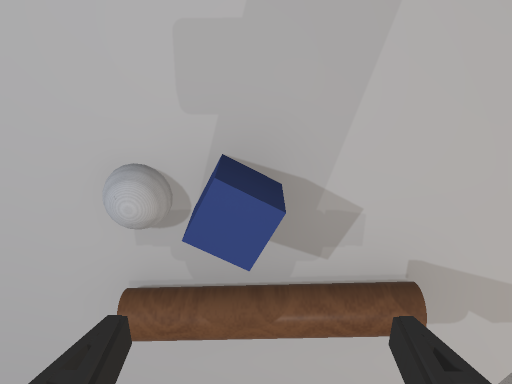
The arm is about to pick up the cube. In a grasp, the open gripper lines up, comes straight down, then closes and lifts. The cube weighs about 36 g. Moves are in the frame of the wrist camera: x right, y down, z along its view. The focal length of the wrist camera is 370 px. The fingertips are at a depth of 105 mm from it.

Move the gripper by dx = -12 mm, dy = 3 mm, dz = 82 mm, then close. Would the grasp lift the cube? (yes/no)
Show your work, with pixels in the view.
Open fingertips: (160, 276) and (306, 276)
Their height above the table: 21 mm
Way in: clear.
Between the pads: nothing. They close 7 mm to the side of it.
Answer: no
